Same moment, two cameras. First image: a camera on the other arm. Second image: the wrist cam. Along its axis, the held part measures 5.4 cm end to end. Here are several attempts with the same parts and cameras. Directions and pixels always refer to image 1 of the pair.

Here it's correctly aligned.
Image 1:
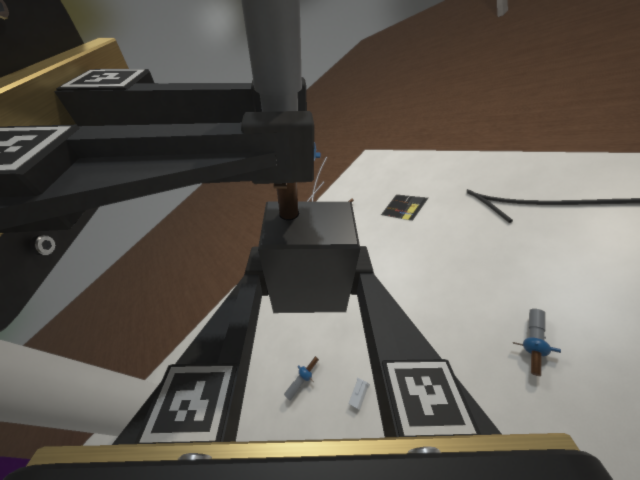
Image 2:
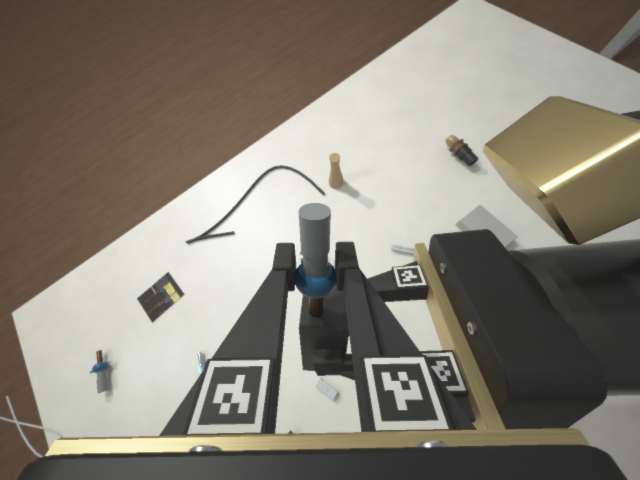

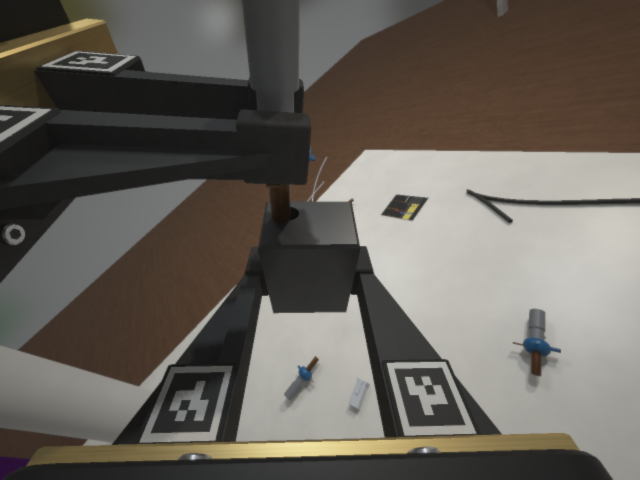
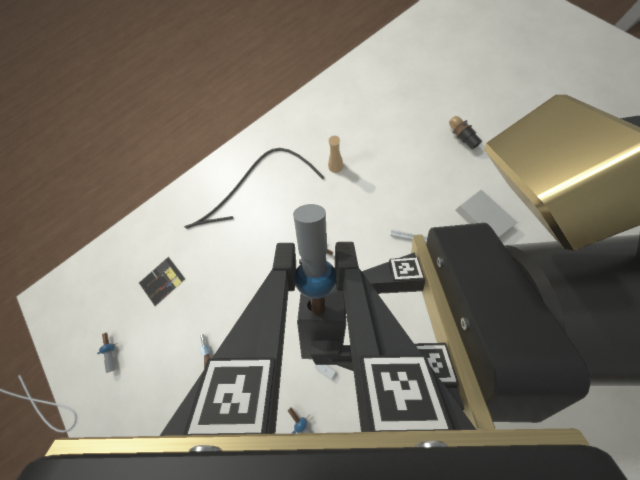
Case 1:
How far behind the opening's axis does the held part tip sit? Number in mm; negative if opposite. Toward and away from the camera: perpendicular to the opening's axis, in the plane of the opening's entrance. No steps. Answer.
-1.9

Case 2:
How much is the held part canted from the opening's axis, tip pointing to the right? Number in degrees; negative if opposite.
-3

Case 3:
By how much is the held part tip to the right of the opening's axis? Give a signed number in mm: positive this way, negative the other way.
-2.7

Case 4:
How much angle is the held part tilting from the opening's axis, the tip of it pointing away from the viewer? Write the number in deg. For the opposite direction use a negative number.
-3
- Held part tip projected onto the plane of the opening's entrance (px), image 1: [281, 217]

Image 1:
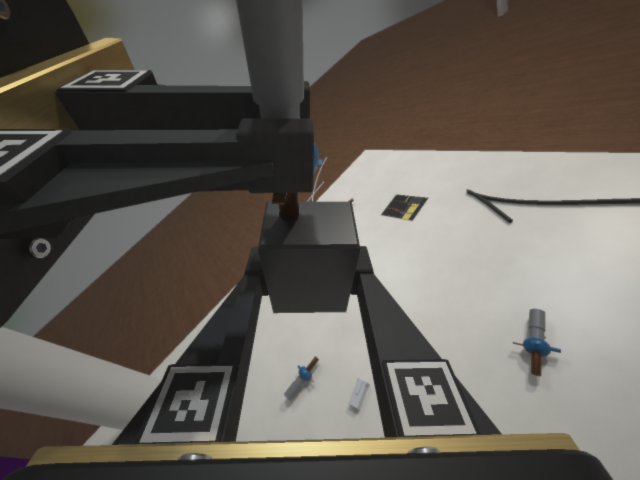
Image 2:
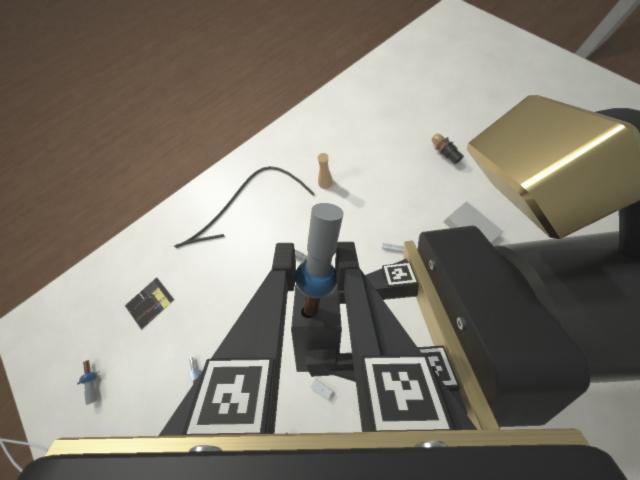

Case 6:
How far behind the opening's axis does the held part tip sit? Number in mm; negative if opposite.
-1.2

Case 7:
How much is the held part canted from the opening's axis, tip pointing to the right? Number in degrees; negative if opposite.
0

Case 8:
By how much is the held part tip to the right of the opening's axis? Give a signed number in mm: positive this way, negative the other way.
0.2

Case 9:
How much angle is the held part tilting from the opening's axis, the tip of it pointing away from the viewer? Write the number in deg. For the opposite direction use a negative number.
7
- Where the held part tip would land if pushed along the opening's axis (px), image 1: [289, 215]
